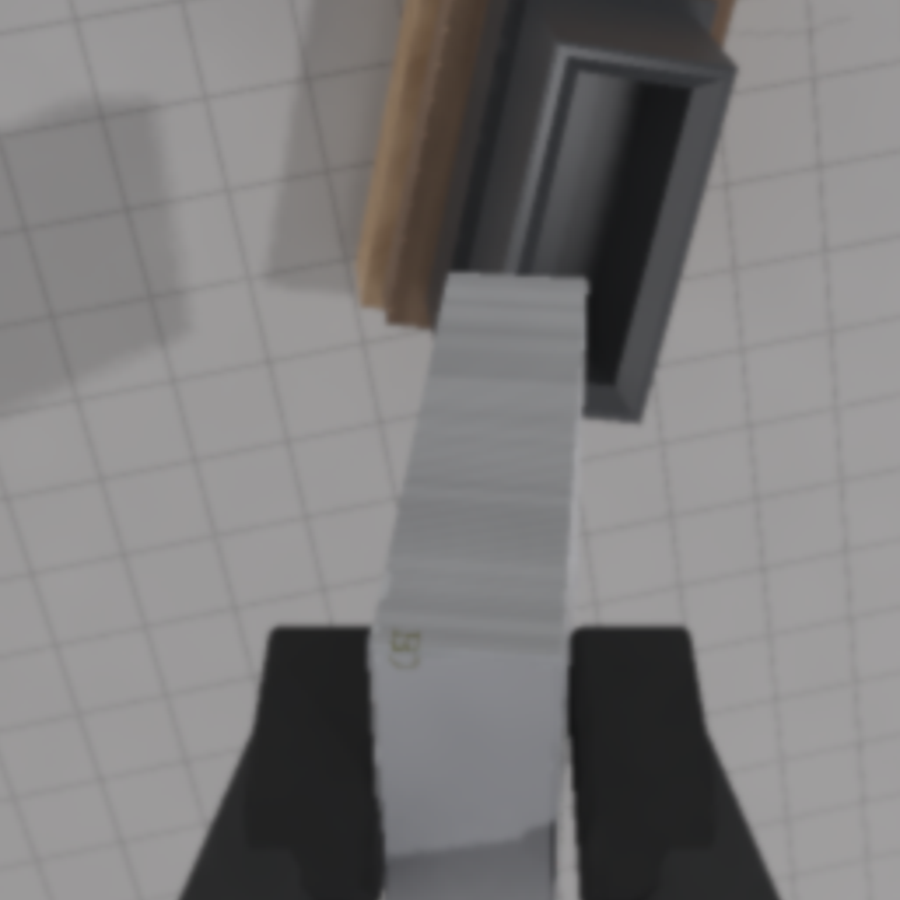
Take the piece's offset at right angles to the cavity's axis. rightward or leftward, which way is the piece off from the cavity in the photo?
leftward

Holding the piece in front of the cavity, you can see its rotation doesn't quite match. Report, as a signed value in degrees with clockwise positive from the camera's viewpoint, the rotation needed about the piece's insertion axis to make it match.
+11.9 degrees

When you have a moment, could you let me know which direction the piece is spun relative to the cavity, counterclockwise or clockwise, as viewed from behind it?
Counterclockwise

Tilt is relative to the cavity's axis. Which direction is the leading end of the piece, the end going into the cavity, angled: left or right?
right
